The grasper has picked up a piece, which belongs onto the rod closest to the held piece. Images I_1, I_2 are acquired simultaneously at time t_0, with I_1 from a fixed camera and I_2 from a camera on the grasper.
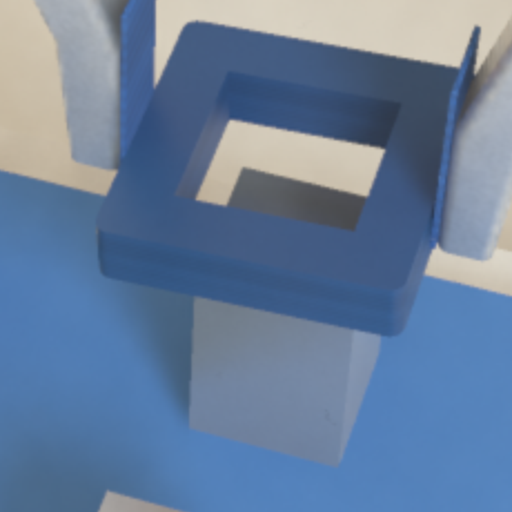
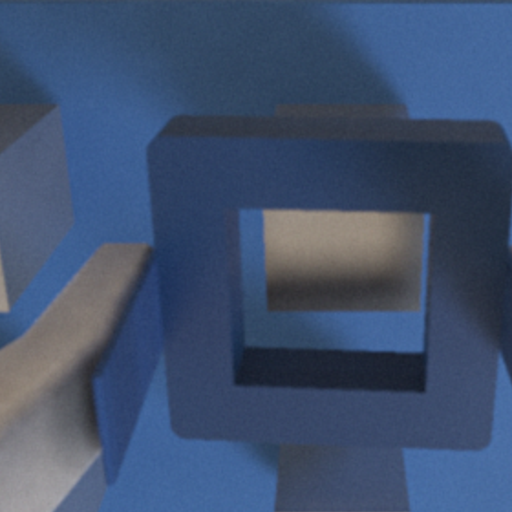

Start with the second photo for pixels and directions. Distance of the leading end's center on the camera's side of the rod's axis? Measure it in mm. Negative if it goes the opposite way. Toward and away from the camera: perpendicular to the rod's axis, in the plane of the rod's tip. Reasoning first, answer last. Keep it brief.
The second photo: leading end at (333, 269), rod at (344, 241)
The first photo: leading end at (289, 197), rod at (297, 241)
Let g be the gap along the axis, d the offset away from the second photo's camera, and s the offset to the right in the second photo
s ≈ -1.3 mm
In the second photo it looks 3.1 mm out along the axis: 0.42 g + 0.91 d + 0.01 s = 3.1
In the first photo it looks 5.0 mm out along the axis: 0.67 g - 0.73 d - 0.14 s = 5.0
Solving: g = 7.3 mm, d = 0.1 mm
Final answer: -0.1
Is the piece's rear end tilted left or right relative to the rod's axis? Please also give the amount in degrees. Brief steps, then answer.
Leading end at (333, 269)
10 mm back along its center line: (327, 313)
If it were straight, that would be at (333, 313)
The difference has a component of 6.2 px left
At about 9.86 px/mm, that's 6.2 / 9.86 = 0.6 mm
Its rear end leans asin(0.6 / 10) = 3° that way, so its leading end points right
Final answer: Left, 3 degrees
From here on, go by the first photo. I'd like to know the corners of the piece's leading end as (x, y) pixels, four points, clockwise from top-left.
(189, 66), (477, 120), (401, 341), (95, 277)
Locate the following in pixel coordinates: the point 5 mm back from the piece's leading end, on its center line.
(289, 167)
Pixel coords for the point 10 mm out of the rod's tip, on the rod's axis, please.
(302, 183)
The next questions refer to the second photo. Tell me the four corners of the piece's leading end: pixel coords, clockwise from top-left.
(165, 113), (506, 119), (482, 407), (187, 396)
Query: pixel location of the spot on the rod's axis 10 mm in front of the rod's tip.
(345, 279)
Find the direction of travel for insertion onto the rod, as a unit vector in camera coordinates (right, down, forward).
[0.00, -0.37, 0.93]
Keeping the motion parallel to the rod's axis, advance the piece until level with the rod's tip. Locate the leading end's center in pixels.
(333, 242)
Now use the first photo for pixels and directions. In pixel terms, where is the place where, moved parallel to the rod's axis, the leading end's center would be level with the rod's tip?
(286, 239)
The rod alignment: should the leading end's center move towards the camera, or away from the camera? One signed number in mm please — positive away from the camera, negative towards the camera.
-0.2
